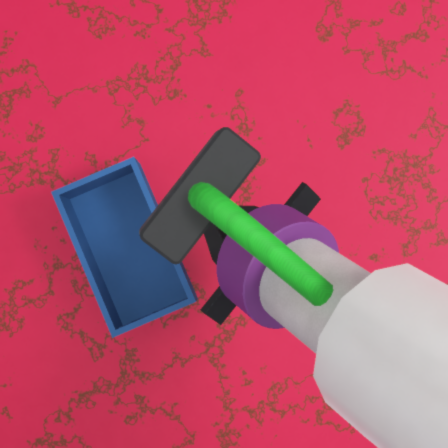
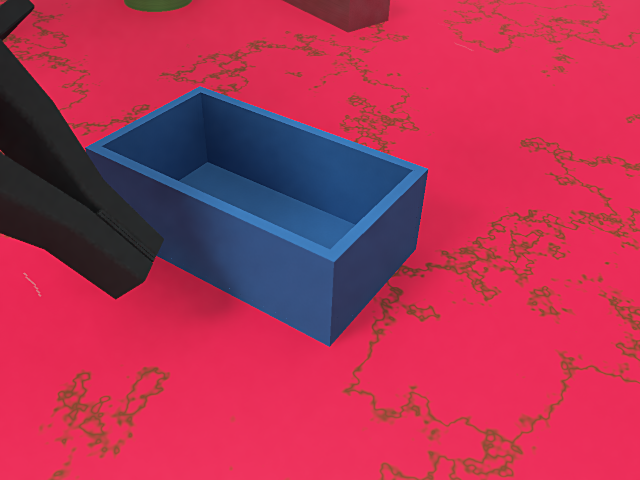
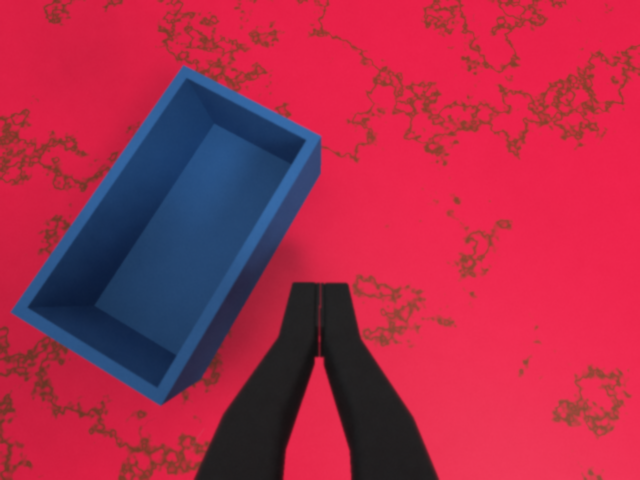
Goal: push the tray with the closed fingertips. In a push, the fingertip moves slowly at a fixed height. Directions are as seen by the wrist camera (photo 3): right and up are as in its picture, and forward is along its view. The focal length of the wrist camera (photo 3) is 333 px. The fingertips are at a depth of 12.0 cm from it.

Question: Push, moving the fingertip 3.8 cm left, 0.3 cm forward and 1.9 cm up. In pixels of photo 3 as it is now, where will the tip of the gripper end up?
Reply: (218, 243)

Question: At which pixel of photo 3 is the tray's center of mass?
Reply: (196, 232)

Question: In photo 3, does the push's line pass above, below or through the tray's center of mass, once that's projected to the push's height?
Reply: Through it

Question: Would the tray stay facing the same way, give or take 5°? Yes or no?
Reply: Yes

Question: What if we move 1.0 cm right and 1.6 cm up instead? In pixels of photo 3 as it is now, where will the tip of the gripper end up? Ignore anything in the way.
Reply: (349, 254)

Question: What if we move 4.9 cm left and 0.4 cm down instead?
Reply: (183, 308)

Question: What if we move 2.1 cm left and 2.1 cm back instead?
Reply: (249, 309)
